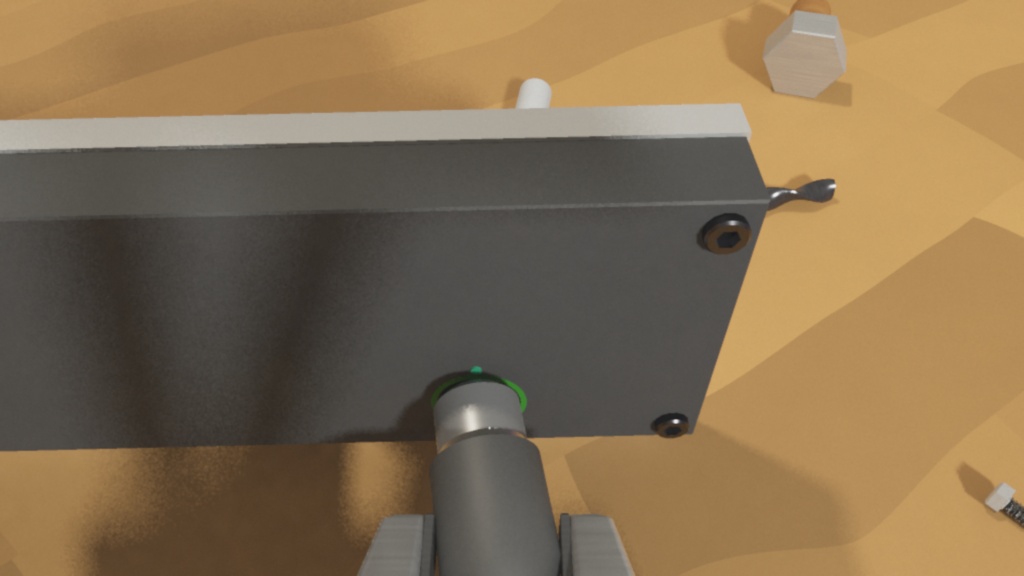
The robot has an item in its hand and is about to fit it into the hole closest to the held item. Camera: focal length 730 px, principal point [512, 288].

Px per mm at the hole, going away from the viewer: 2.8
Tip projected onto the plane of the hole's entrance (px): [475, 384]
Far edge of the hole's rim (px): [478, 424]
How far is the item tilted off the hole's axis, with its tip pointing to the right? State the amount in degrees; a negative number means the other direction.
-8
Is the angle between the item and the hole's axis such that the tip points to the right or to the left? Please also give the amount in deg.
Left, 8 deg
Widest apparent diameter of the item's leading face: 60 px
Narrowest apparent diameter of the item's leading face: 33 px
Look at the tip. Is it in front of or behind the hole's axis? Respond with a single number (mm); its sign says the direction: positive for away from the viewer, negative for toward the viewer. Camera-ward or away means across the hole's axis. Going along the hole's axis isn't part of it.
-6
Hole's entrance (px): [479, 402]
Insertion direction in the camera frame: [-0.02, -0.74, 0.67]
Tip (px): [475, 396]
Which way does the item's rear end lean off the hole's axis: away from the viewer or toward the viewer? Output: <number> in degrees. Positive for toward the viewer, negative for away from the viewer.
1
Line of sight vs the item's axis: 56 deg
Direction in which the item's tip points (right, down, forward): [-0.16, -0.73, 0.66]
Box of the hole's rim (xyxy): [437, 378, 520, 424]
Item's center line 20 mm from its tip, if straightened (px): [473, 498]
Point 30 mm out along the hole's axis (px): [477, 556]
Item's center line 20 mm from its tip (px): [490, 496]
